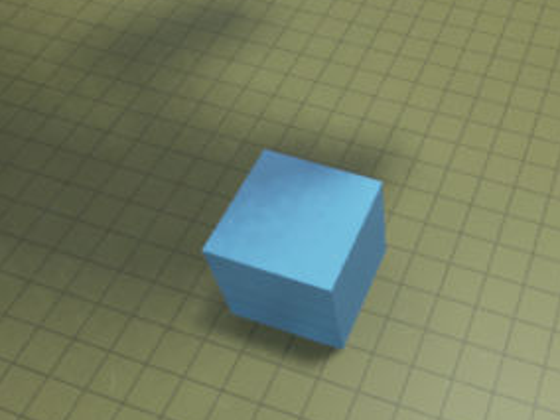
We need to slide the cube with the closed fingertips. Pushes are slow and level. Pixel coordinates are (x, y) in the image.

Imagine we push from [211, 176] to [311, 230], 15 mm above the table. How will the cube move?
It slides, and turns clockwise by about 35° (seen from above).
